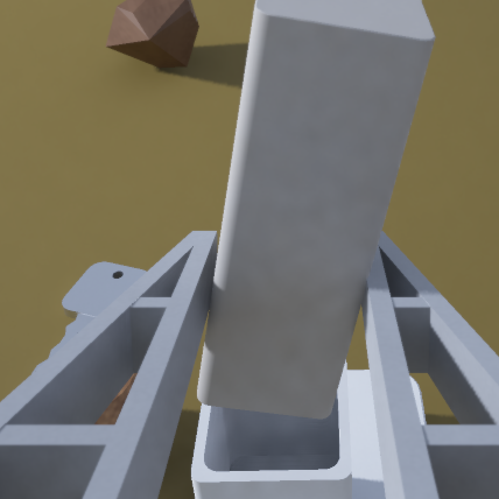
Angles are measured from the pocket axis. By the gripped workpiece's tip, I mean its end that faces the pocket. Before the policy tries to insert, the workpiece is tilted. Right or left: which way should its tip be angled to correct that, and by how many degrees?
Right, 12 degrees
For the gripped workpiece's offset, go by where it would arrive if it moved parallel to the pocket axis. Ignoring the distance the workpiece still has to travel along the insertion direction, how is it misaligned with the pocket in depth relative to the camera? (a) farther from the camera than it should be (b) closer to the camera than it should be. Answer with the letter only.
a
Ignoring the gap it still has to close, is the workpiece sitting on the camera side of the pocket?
No
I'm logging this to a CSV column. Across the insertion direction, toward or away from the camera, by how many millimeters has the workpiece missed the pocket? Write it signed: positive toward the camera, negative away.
-1
